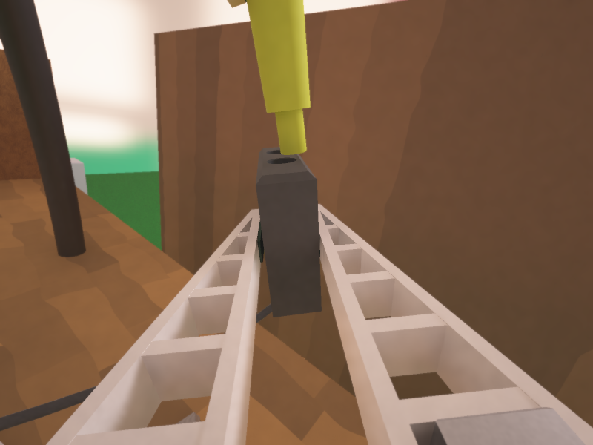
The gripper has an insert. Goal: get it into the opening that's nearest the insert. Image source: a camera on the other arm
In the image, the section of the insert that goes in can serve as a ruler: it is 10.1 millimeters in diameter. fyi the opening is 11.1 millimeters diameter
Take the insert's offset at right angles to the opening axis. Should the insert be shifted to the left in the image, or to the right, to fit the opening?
It should be shifted to the left.
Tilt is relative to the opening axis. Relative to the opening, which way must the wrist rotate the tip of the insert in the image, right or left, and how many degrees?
Left, 3 degrees
